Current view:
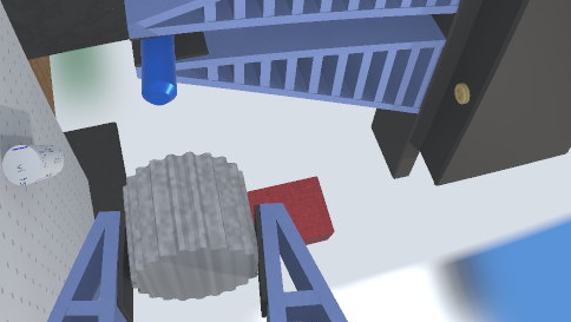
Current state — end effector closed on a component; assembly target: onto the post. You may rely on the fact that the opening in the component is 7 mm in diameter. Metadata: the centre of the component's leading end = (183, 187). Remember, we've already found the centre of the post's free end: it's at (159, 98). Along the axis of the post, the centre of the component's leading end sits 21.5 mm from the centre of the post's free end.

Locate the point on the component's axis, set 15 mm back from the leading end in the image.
(196, 272)

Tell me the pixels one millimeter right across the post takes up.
5.3

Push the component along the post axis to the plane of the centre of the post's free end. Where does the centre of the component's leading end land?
(176, 85)

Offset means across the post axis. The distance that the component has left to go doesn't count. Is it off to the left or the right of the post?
right

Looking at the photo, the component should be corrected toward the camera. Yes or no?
No
